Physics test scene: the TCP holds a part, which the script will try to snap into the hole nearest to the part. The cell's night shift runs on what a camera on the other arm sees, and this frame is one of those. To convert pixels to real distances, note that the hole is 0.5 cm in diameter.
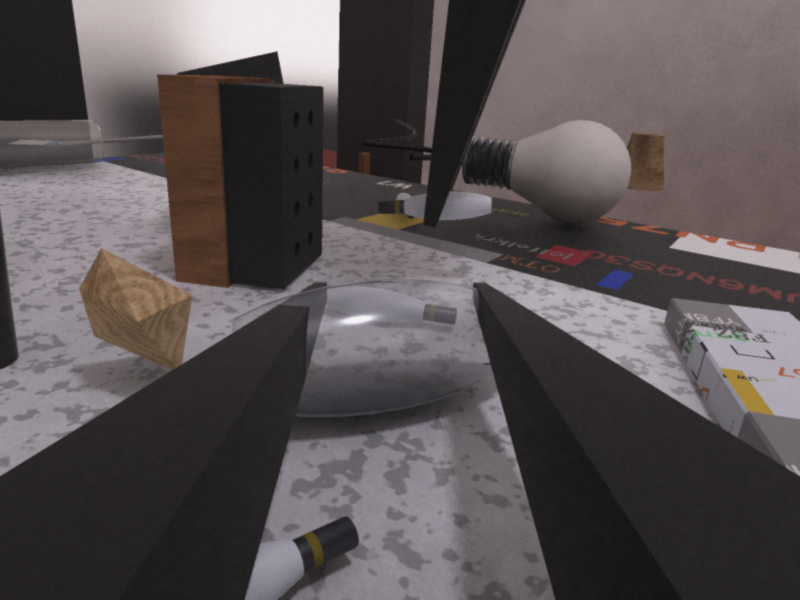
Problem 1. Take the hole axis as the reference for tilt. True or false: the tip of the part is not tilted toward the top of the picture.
True
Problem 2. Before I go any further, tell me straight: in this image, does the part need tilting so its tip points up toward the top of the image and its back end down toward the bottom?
Yes
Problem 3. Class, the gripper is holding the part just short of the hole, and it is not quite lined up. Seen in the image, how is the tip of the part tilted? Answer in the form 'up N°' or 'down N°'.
down 6°
